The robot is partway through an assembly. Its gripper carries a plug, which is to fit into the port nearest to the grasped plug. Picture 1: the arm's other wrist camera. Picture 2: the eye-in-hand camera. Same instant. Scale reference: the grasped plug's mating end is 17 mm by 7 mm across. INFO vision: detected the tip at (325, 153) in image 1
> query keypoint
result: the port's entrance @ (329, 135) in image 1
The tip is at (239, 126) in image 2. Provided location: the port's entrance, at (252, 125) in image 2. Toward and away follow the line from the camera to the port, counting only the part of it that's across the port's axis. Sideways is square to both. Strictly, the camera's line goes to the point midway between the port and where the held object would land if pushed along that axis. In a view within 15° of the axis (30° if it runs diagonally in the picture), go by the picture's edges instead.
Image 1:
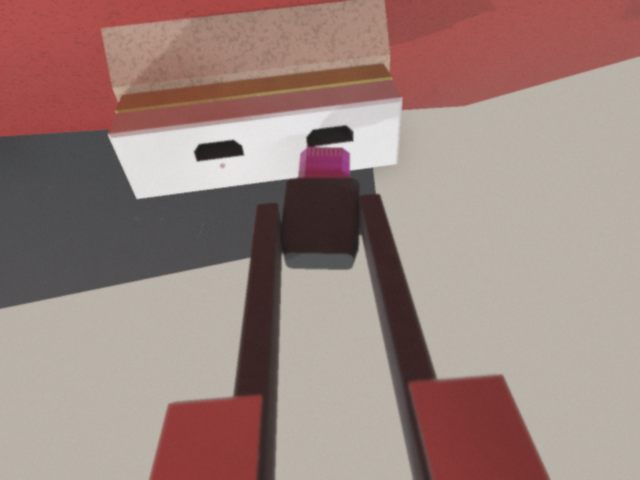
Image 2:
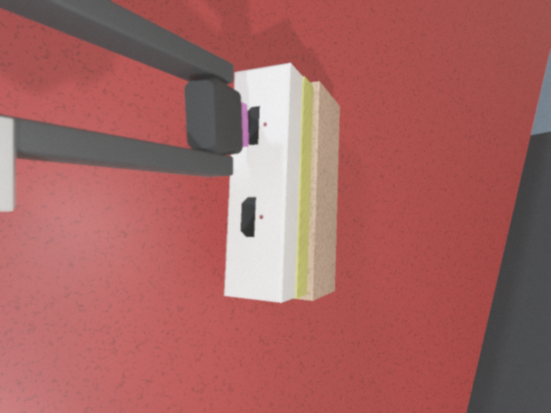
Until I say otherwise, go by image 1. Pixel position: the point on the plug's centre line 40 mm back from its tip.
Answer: (319, 256)

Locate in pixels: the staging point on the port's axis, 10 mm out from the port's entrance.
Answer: (334, 151)

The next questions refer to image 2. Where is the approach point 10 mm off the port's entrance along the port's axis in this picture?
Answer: (240, 119)

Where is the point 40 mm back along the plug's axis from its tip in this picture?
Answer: (202, 115)

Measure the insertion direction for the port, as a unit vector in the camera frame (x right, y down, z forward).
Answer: [0.42, 0.08, 0.91]

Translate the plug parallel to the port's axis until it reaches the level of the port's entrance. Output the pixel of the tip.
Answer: (252, 133)

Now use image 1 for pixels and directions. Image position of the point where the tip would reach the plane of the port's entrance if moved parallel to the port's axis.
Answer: (320, 137)

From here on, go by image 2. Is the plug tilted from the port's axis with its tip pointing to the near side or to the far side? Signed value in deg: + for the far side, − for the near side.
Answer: 18

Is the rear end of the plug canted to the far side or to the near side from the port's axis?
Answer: Near side

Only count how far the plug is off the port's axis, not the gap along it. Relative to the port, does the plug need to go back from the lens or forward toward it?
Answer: Back from the lens, 1.8 mm.

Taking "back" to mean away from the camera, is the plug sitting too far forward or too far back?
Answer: too far forward

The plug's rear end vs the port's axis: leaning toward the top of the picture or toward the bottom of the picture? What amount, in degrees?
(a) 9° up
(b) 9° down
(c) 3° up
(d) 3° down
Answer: d

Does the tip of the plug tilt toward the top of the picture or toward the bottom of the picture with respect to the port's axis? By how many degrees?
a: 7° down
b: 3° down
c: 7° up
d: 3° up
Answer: d
